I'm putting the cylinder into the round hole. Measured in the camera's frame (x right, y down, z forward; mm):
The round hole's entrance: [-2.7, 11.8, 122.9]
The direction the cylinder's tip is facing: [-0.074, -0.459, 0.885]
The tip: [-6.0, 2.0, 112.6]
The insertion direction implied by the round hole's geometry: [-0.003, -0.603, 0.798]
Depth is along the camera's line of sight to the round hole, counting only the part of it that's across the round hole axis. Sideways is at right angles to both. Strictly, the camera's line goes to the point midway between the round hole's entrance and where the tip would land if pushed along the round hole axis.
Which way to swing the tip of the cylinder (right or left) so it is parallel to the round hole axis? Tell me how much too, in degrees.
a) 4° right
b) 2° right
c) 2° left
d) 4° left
a

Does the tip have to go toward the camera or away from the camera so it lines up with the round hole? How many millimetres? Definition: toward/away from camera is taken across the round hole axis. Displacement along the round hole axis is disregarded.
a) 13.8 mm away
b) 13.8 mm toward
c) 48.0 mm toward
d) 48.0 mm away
a

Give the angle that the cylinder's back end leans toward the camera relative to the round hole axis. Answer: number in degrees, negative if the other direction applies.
+10

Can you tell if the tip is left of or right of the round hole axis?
Left
